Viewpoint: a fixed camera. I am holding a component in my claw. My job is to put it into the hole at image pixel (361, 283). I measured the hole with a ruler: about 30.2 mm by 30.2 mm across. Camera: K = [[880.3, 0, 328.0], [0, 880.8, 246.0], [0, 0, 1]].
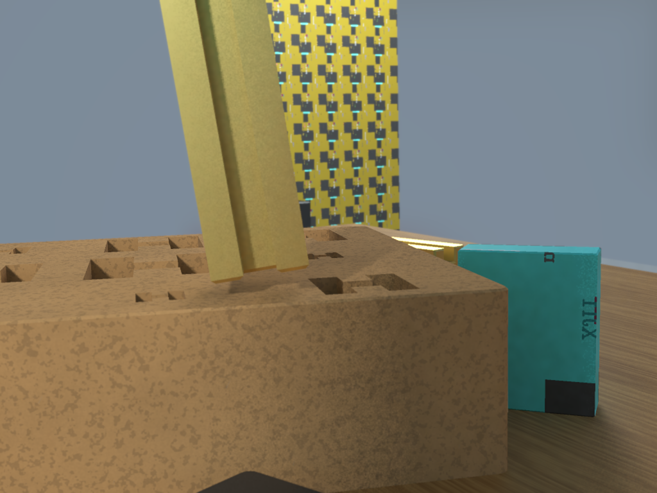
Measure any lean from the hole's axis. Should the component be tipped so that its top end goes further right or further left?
right
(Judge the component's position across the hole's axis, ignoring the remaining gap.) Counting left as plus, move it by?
-32.3 mm
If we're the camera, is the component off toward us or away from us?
toward us
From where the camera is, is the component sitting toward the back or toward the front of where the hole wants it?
front
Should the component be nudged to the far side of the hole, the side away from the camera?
Yes
